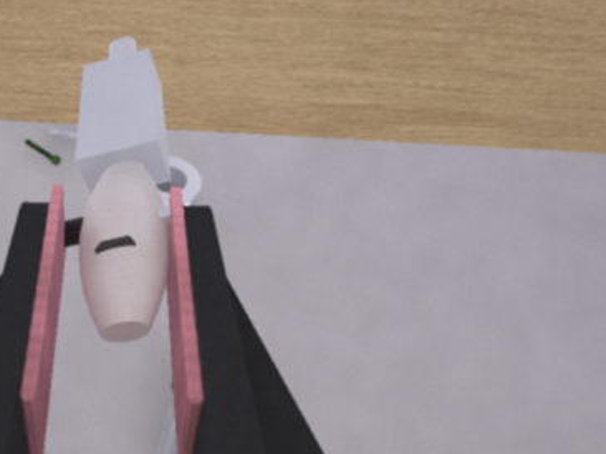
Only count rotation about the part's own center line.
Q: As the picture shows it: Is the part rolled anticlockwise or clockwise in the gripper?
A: Anticlockwise

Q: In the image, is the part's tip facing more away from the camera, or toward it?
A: Away

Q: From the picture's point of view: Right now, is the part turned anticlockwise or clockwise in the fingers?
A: Anticlockwise

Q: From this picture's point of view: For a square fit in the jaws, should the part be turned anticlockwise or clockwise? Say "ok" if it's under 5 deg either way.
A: Clockwise

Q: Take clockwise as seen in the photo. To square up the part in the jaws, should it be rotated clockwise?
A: Yes
